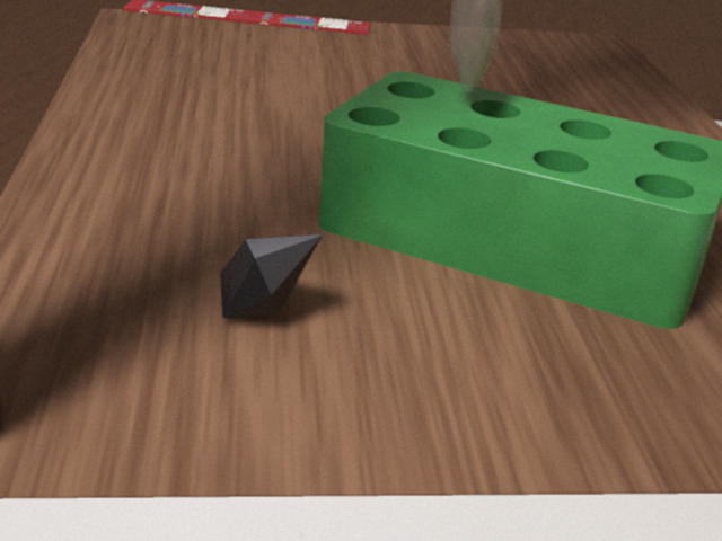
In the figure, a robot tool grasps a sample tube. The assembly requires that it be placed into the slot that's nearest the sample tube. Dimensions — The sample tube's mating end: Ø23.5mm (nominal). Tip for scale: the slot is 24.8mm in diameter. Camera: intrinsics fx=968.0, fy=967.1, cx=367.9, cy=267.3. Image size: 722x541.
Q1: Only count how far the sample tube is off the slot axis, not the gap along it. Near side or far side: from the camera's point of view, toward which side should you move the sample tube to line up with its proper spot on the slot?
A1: Far side
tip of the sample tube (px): (469, 90)
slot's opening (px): (495, 109)
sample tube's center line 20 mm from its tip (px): (473, 49)
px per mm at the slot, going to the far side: 0.7
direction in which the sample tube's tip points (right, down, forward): [-0.04, 0.88, 0.48]
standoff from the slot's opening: 10 mm
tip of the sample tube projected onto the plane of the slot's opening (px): (466, 109)
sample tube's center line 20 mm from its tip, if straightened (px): (474, 50)
